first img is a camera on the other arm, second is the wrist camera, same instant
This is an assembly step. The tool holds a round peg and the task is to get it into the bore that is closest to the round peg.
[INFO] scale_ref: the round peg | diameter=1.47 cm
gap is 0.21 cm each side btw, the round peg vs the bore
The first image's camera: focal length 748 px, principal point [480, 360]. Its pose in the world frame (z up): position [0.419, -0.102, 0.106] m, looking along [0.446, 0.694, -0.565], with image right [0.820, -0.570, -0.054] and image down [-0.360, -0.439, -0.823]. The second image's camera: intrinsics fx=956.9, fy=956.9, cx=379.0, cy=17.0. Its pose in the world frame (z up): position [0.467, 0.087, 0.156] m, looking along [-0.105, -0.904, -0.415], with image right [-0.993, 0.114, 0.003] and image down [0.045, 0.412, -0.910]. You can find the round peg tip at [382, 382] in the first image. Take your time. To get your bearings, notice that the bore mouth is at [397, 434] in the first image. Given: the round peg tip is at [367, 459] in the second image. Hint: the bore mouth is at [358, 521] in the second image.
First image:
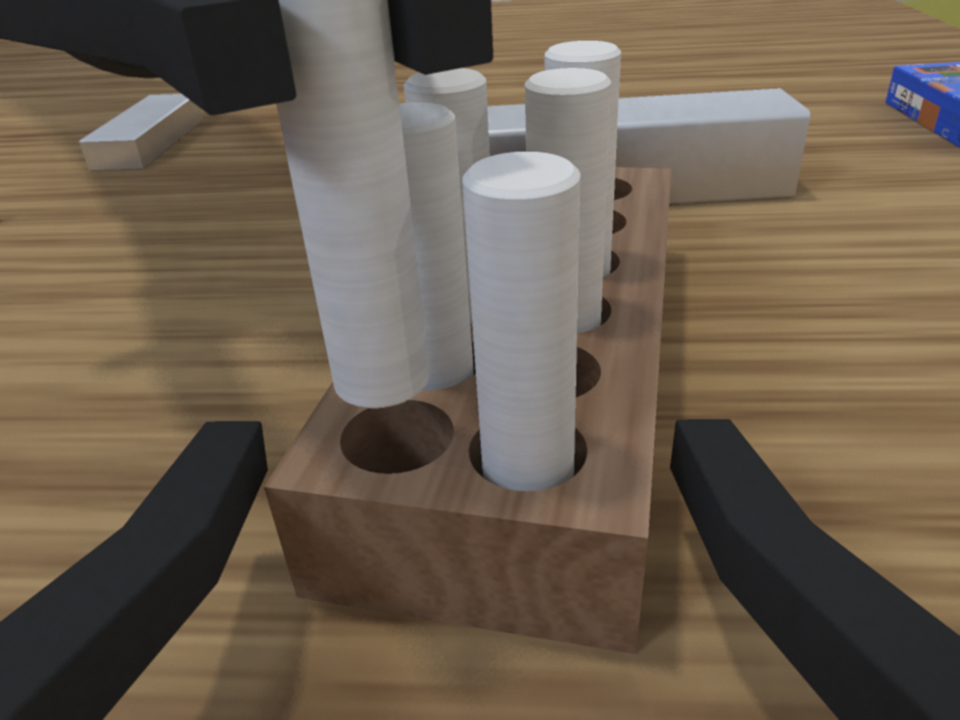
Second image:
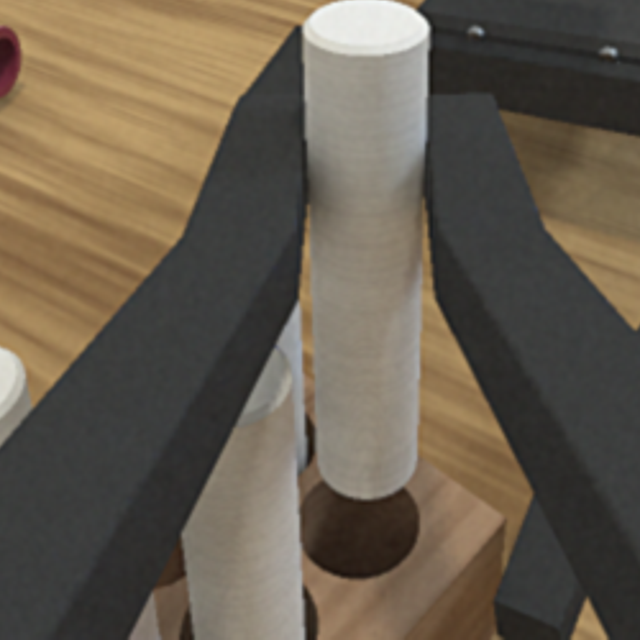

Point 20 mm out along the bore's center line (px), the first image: [381, 332]
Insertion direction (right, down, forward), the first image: [0.05, 0.82, 0.57]
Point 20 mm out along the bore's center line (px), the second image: [357, 424]
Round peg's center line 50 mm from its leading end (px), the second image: [366, 174]
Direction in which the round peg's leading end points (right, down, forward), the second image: [0.00, 0.91, 0.41]
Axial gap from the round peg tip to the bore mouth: 11.9 mm
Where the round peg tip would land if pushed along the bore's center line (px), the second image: [367, 515]
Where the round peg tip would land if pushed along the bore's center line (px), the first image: [391, 440]
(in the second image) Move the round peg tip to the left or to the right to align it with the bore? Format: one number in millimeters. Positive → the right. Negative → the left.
-1.4
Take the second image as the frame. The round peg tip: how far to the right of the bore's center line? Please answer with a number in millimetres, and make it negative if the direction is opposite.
1.4
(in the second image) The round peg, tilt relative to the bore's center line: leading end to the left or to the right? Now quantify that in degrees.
0.0°
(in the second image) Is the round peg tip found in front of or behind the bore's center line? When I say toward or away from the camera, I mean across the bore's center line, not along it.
Behind
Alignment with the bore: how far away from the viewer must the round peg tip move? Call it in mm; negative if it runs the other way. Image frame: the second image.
-1.0
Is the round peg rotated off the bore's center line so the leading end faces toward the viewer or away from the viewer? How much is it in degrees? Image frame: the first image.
Away, 0.1°
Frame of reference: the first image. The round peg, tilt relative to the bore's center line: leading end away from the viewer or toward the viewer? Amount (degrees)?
Away, 0.1°
